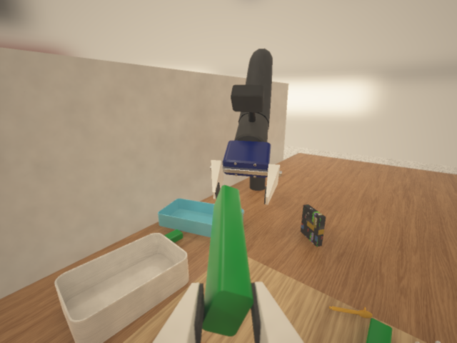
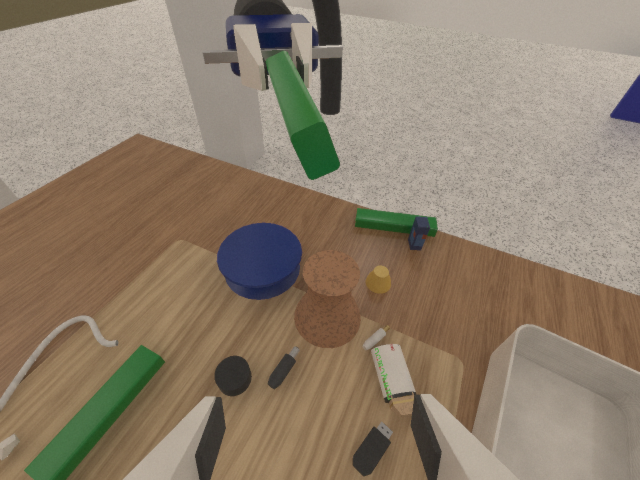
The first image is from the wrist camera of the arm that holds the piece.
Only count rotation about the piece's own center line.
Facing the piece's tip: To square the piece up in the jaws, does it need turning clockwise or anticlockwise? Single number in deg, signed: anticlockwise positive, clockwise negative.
-21
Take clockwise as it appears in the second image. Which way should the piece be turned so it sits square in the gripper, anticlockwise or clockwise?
clockwise
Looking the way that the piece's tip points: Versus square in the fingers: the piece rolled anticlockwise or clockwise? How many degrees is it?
clockwise, 21°
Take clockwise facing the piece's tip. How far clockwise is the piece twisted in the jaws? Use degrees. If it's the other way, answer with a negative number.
-21
